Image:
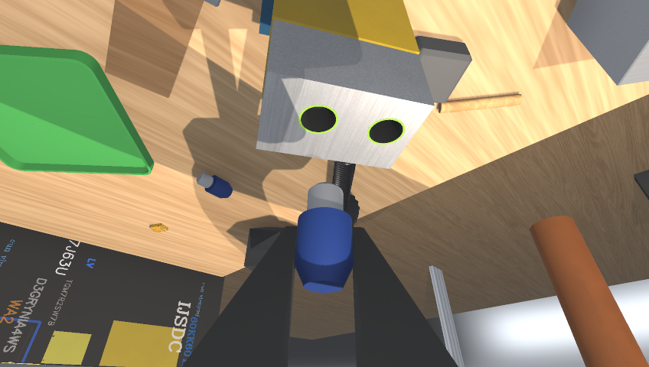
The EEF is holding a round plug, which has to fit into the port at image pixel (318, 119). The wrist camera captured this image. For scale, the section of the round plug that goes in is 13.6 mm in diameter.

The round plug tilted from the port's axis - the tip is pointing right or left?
right
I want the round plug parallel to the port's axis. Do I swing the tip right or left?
left
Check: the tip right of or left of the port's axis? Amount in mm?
right, 2 mm
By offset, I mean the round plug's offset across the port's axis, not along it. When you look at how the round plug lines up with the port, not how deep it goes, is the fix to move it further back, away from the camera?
No
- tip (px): (325, 189)
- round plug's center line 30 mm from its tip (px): (324, 263)
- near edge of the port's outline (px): (318, 106)
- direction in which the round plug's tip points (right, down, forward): [0.02, -0.82, 0.57]
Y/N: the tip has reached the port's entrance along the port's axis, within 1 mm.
no
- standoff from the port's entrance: 25 mm
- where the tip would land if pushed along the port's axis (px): (324, 140)
